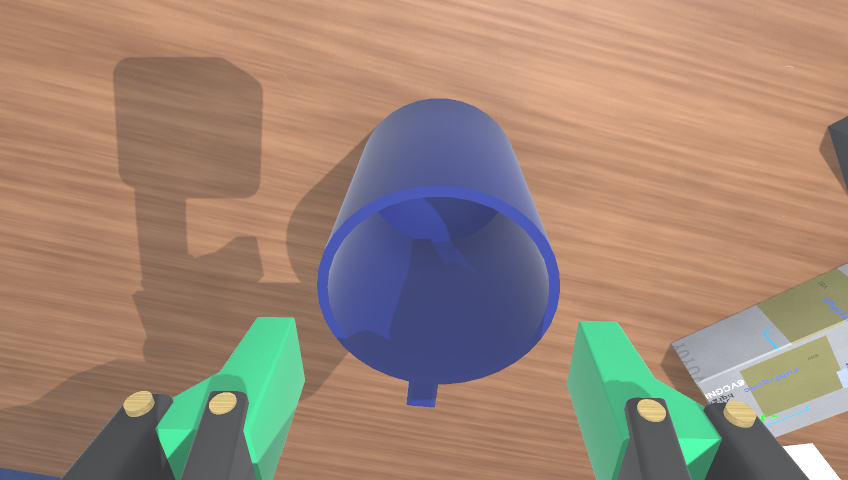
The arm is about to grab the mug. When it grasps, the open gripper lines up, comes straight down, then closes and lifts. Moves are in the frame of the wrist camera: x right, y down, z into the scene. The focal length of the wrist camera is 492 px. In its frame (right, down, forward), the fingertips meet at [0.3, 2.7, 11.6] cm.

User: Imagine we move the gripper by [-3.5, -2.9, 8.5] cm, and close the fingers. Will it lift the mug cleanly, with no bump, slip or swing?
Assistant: Yes.

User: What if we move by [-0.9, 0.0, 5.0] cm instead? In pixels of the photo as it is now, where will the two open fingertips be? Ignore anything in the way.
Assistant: [309, 317] and [499, 319]

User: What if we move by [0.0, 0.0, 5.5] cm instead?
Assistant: [340, 315] and [525, 317]

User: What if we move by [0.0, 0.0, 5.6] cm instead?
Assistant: [340, 314] and [523, 317]

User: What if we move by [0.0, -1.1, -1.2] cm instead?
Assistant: [285, 311] and [590, 314]
